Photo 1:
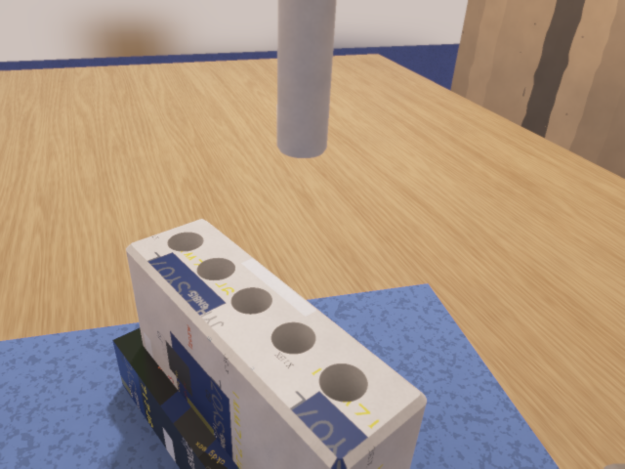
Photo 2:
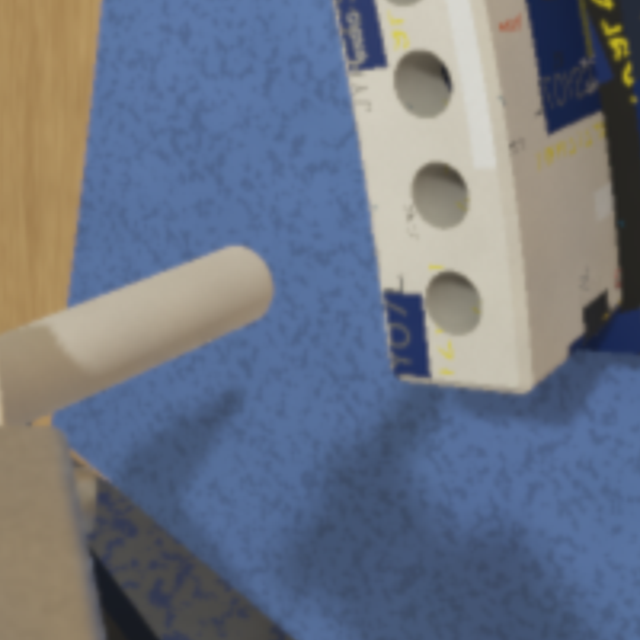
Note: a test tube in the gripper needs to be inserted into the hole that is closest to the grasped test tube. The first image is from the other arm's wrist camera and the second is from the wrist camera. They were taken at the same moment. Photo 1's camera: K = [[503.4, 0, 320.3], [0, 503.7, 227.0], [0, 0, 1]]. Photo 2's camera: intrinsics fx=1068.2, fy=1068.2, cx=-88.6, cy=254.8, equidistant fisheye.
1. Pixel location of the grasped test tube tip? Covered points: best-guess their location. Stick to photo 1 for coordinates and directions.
[301, 149]
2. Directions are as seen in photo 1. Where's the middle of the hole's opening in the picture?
[293, 337]
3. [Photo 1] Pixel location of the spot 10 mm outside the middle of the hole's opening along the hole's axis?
[294, 310]
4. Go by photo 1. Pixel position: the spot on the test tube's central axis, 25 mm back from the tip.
[306, 29]
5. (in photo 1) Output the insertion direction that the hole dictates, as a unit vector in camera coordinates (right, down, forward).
[-0.06, 0.85, 0.53]
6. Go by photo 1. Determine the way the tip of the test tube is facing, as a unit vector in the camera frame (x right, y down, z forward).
[-0.05, 0.85, 0.53]
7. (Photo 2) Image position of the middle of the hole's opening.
[439, 195]
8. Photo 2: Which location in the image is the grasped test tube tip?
[246, 281]
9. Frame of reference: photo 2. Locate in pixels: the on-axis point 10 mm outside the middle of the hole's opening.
[411, 208]
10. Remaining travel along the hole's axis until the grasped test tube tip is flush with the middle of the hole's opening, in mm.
56.1 mm
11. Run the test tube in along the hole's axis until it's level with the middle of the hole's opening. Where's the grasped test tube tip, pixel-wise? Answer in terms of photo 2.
[442, 193]
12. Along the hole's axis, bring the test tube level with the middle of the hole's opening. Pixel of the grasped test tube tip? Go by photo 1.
[294, 335]
